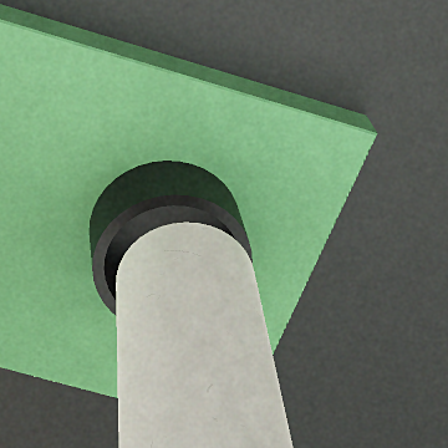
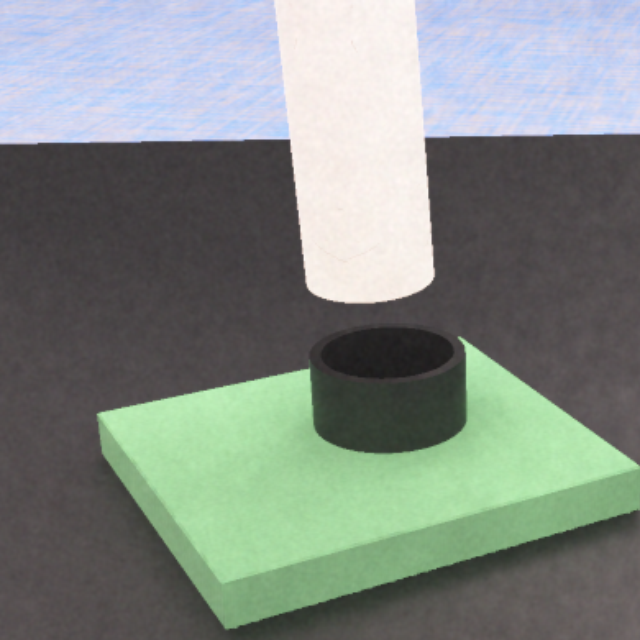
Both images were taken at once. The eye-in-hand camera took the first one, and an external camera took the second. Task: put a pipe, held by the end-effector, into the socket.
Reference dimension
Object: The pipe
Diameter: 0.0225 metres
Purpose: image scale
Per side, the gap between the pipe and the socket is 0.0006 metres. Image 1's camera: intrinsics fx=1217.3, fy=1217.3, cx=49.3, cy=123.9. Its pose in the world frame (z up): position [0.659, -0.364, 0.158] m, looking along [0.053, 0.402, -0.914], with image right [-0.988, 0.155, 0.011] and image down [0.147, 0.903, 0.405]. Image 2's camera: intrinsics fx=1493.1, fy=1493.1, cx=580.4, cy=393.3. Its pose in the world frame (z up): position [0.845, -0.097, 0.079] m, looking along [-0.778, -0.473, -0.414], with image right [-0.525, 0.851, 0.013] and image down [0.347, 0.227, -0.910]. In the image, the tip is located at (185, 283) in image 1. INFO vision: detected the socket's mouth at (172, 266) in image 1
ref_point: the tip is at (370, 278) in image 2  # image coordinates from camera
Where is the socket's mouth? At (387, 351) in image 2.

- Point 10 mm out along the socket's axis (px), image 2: (385, 299)

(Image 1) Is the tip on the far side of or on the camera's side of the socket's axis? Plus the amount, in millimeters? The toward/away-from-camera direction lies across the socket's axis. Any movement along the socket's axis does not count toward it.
Camera's side, 4.1 mm
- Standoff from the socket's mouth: 12.8 mm
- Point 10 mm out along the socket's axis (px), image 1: (178, 297)
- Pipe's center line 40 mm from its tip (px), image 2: (350, 53)
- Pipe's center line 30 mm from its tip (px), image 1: (198, 395)
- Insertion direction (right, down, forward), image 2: [-0.01, 0.91, 0.41]
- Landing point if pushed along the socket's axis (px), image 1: (176, 244)
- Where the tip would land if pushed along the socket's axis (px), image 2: (373, 344)

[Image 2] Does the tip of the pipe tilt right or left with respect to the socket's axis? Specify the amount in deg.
Right, 2°

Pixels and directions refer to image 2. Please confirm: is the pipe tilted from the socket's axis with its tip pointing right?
Yes

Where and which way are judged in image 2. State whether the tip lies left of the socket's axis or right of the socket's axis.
Left

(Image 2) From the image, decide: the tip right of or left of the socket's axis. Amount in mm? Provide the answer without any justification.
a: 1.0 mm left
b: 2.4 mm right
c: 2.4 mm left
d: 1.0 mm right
c
